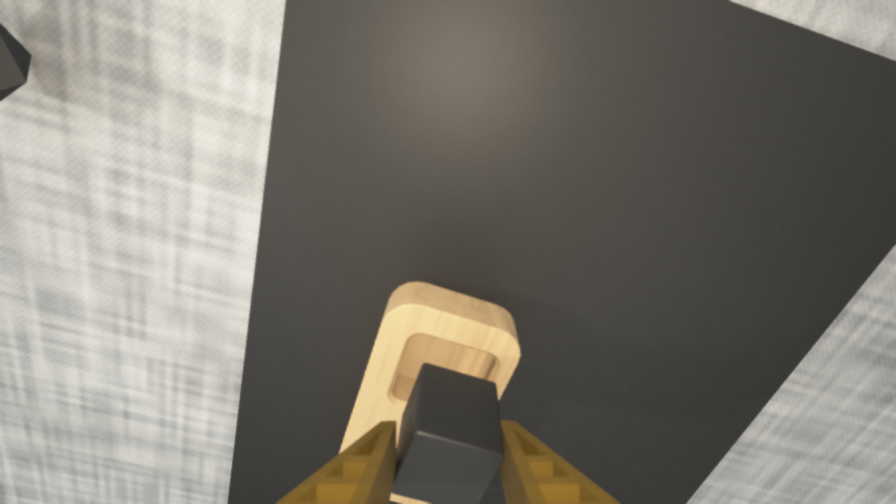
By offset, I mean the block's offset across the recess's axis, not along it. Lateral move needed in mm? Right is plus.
-2.3 mm
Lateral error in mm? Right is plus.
2.3 mm
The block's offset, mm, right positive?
2.3 mm
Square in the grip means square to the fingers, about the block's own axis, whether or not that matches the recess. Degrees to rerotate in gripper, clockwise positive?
-19°
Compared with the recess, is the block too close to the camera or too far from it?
Too far
